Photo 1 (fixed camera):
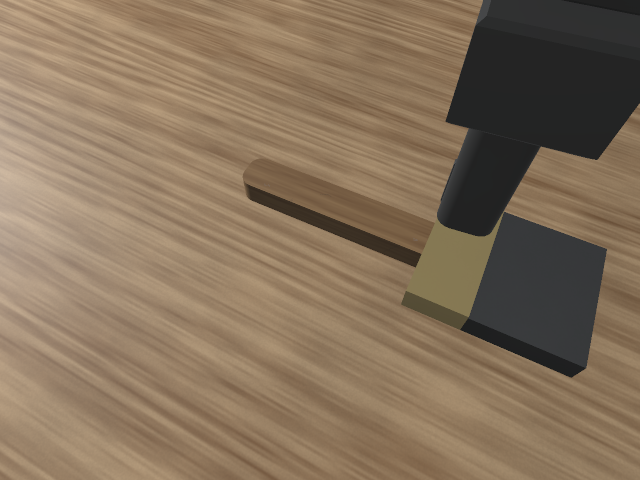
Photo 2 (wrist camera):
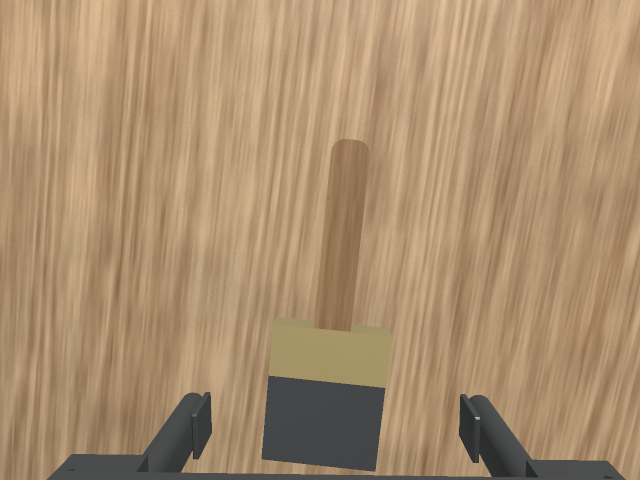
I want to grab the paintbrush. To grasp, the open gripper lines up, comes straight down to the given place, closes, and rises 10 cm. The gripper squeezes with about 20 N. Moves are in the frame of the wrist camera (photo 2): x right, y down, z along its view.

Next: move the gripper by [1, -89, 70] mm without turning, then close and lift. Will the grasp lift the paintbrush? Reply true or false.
true

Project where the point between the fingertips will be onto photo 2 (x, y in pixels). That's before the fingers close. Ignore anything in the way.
[331, 170]

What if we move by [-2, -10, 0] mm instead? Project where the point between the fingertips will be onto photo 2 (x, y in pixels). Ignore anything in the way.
[328, 381]

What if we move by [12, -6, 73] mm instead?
[353, 342]
